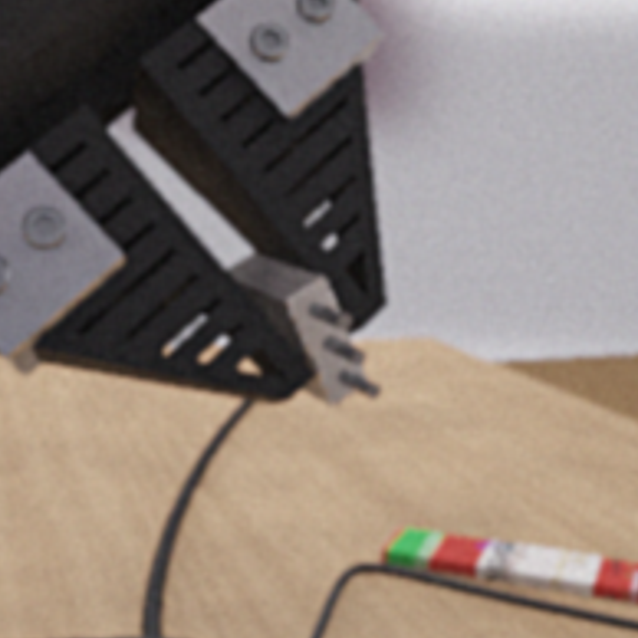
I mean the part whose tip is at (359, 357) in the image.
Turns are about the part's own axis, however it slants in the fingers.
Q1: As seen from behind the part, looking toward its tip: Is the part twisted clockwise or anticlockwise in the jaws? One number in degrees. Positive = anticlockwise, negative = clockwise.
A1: 12

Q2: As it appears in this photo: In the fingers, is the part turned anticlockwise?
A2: no
